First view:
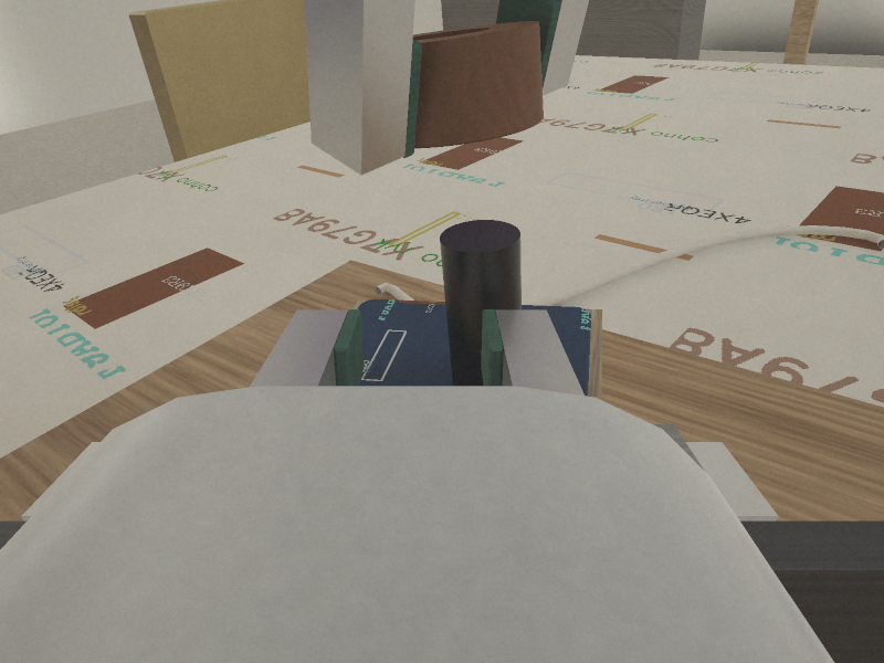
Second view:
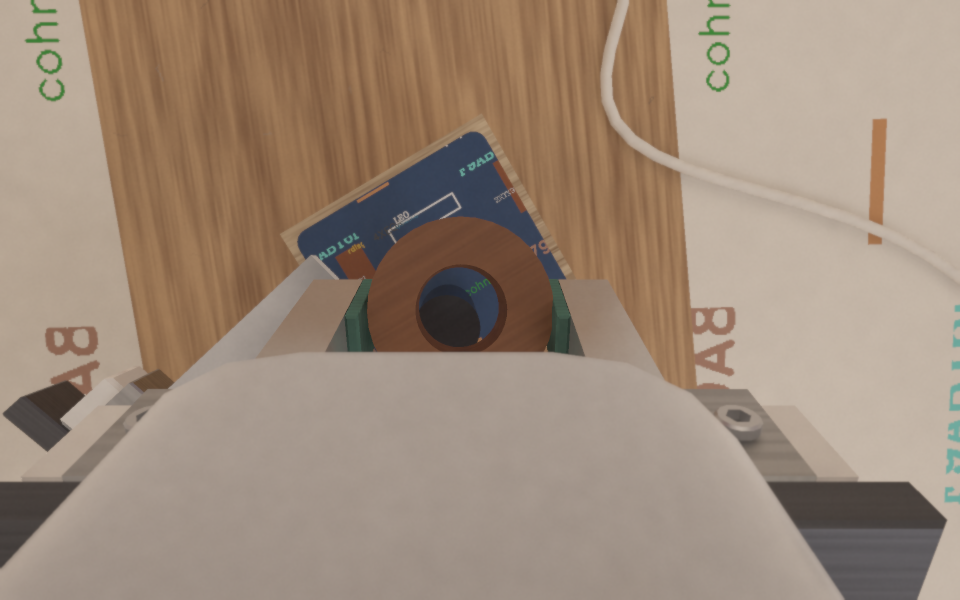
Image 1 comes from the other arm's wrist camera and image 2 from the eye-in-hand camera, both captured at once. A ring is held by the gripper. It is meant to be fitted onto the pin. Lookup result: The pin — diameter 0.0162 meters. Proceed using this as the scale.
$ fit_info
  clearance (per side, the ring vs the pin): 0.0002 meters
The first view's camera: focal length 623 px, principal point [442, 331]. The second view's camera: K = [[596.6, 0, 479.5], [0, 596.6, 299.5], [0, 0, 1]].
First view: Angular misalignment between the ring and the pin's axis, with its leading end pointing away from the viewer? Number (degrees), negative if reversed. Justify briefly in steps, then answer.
If it were straight, the ring would be seen about 76° from end-on
It's seen about 80° from end-on
Its rear end leans 80 - 76 = 4° away from the viewer, so its leading end points toward the viewer
Answer: -4
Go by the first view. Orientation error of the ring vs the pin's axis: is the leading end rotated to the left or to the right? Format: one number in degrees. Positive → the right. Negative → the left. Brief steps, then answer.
Leading end at [454, 127]
10 mm back along its center line: [448, 71]
If it were straight, that would be at [451, 72]
The difference has a component of 2.4 px to the left
At about 5.42 px/mm, that's 2.4 / 5.42 = 0.4 mm
Its rear end leans asin(0.4 / 10) = 2° that way, so its leading end points to the right
Answer: +2
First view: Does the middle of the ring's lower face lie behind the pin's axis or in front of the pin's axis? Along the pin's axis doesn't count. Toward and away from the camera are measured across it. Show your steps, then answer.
Leading end at [454, 127], pin at [479, 235]
Gap along the axis ≈ 19.7 mm
Pushed straight on, it lands at [461, 223]
Its miss has a component of 13.2 px away from the viewer
Scale that way ≈ 1.92 px/mm
Offset = 13.2 / 1.92 = 6.9 mm
Answer: Behind
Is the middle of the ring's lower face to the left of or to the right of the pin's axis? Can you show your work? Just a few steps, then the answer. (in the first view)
Leading end at [454, 127], pin at [479, 235]
Gap along the axis ≈ 19.7 mm
Pushed straight on, it lands at [461, 223]
Its miss has a component of 17.5 px to the left
Scale that way ≈ 4.9 px/mm
Offset = 17.5 / 4.9 = 3.6 mm
Answer: Left
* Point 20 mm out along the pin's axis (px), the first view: [474, 133]
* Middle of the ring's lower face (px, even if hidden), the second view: [458, 307]
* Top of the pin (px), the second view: [447, 328]
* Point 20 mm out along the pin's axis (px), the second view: [446, 342]
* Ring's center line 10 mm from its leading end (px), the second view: [460, 309]
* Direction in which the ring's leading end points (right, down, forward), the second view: [-0.06, -0.02, 1.00]
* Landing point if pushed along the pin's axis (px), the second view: [458, 298]
